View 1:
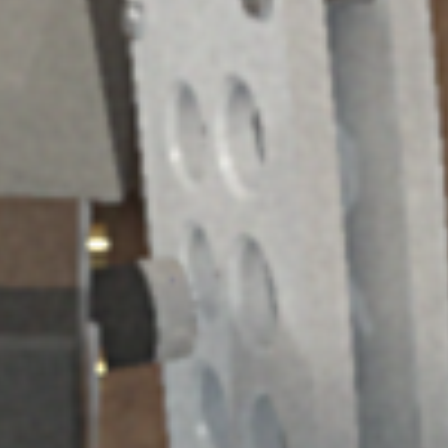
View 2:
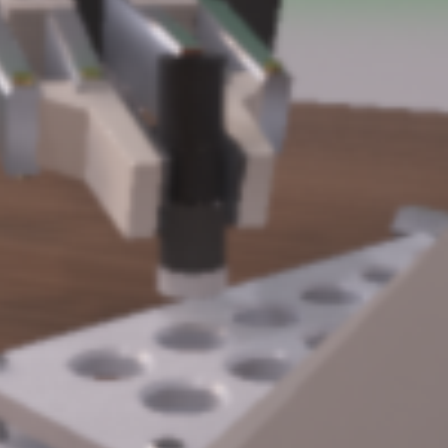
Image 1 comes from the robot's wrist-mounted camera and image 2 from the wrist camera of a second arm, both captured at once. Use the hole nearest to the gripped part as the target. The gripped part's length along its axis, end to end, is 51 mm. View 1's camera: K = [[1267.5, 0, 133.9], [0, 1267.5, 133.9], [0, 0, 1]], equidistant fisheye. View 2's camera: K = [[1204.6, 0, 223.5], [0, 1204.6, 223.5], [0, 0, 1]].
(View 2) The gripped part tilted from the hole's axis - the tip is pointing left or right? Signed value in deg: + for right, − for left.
0
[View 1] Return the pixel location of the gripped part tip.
[180, 307]
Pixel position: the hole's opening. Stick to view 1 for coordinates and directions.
[251, 295]
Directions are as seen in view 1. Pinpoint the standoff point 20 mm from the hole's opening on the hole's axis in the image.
[115, 317]
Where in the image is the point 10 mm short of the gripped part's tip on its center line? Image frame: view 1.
[110, 317]
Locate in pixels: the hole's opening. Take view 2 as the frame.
[192, 337]
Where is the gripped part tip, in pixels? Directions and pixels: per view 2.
[192, 290]
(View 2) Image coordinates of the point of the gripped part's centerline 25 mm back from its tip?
[192, 175]
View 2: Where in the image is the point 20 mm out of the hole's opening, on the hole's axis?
[192, 248]
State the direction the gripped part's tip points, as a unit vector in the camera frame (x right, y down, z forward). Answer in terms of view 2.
[0.00, 0.97, 0.26]
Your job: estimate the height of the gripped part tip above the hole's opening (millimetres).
10.7
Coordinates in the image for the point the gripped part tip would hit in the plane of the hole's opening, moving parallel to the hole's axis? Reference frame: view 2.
[192, 337]
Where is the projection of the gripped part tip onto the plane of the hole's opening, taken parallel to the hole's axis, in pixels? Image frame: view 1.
[251, 295]
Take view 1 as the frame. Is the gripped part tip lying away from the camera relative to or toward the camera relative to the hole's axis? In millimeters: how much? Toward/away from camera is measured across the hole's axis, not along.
0.0 mm
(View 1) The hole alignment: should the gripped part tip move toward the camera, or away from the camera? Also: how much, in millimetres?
0.0 mm
